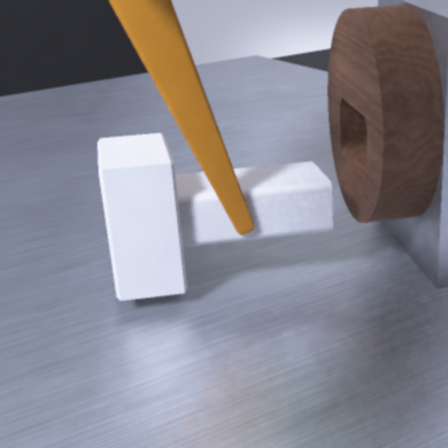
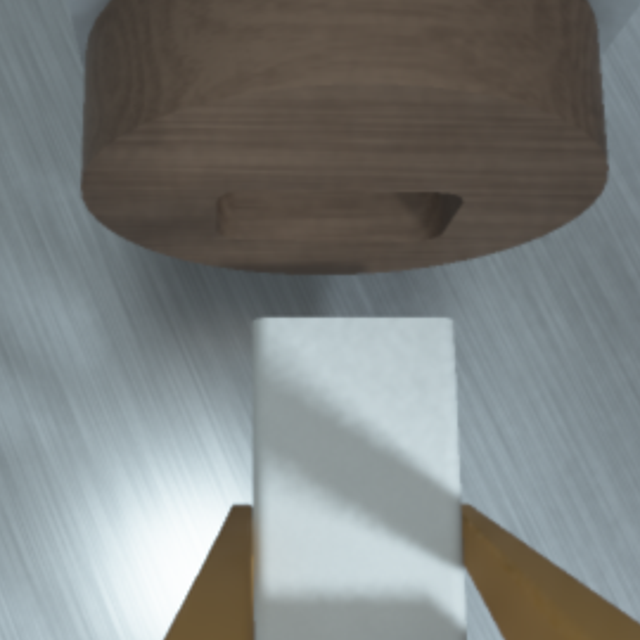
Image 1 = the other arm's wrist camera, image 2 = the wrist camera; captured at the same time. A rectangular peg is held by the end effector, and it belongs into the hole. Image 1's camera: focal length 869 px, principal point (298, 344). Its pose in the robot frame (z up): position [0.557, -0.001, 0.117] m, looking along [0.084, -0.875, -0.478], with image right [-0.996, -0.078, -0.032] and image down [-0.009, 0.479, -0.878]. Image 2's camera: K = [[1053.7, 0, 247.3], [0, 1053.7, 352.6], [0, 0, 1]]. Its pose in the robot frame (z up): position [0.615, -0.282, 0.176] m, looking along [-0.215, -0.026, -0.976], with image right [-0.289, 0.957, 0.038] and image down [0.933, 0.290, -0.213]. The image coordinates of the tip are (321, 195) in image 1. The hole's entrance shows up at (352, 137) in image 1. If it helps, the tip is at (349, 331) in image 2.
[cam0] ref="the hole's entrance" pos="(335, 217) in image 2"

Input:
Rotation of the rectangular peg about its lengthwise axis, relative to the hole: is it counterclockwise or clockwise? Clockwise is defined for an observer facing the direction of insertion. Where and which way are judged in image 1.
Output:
Counterclockwise
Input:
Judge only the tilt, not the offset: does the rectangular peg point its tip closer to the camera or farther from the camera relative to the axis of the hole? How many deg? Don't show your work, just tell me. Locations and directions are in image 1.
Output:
0.0 deg
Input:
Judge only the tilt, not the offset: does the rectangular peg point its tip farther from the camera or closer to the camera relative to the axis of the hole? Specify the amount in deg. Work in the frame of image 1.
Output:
0.0 deg
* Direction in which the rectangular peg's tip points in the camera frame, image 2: [0.00, -0.98, 0.21]
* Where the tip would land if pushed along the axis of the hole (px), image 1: (356, 191)
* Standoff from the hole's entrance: 12 mm
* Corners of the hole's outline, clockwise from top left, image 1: (340, 96), (366, 118), (366, 181), (340, 153)
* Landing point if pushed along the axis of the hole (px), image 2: (347, 255)
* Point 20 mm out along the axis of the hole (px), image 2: (337, 362)
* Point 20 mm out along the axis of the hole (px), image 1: (292, 142)
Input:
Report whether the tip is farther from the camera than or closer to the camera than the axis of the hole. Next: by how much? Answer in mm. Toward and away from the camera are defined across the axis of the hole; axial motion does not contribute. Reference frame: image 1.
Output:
Farther, 1 mm
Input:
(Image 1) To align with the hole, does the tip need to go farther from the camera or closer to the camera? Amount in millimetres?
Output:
Closer, 1 mm
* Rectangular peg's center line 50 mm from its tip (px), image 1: (167, 210)
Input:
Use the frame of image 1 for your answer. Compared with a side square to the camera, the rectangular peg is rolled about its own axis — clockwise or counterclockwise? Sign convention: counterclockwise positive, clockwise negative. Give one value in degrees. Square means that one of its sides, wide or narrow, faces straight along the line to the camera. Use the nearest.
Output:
-17.1
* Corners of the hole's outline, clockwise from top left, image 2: (217, 189), (470, 192), (437, 241), (216, 239)
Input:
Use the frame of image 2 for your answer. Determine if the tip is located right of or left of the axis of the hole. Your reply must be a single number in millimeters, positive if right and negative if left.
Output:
2
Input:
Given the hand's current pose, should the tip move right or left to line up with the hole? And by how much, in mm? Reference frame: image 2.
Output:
Left, 2 mm
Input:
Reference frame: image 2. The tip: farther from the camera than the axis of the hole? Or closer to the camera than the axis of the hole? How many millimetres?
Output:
Farther, 17 mm
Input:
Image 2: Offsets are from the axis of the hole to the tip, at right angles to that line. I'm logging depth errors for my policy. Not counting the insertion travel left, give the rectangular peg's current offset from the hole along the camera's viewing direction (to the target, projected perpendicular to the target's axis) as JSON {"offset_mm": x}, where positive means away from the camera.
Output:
{"offset_mm": 17}
